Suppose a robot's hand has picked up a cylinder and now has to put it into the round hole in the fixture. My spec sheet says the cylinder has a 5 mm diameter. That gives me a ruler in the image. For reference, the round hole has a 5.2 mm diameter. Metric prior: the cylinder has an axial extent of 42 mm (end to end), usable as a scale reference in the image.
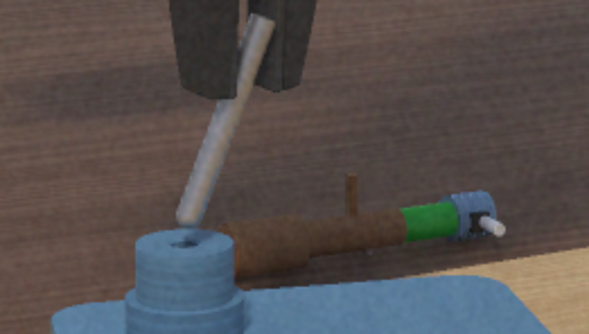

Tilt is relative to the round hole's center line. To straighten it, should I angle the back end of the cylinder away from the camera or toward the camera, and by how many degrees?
Toward the camera, 7.0 degrees
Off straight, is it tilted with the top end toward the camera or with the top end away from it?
Top away
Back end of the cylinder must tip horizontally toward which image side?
Left
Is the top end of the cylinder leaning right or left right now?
Right
